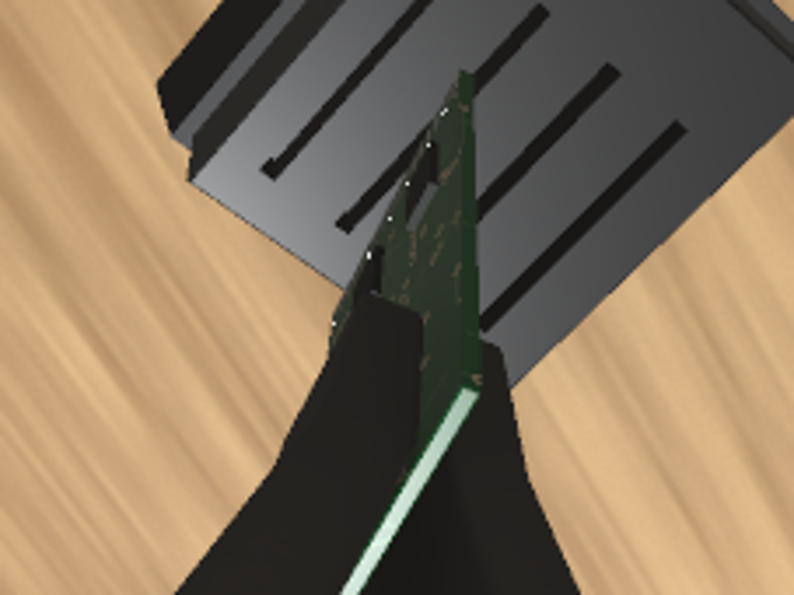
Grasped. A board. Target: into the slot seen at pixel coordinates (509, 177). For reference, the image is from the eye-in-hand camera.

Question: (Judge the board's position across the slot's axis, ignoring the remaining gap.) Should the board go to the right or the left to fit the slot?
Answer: It should go to the right.
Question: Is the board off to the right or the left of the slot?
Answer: It's off to the left.
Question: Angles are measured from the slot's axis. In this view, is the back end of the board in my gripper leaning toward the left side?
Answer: Yes
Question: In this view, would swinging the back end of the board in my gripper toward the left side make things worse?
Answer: Yes
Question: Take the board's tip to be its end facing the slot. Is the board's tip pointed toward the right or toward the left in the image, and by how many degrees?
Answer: Toward the right, 5°
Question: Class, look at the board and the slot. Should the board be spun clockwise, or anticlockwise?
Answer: clockwise
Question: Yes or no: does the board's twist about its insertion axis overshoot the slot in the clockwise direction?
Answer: No
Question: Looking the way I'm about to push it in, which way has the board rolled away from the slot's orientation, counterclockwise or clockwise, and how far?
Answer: Counterclockwise, 15°.
